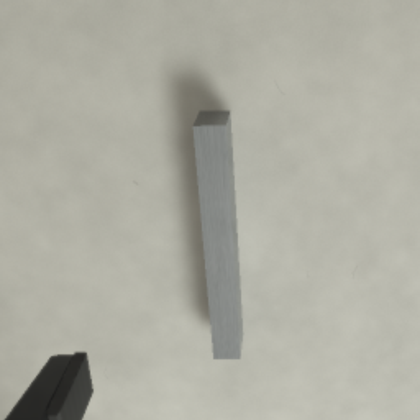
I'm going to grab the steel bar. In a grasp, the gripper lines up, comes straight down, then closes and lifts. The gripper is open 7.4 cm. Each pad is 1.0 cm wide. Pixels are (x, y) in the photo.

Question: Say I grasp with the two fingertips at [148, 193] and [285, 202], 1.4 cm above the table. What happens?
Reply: It's held firmly, and lifts cleanly.
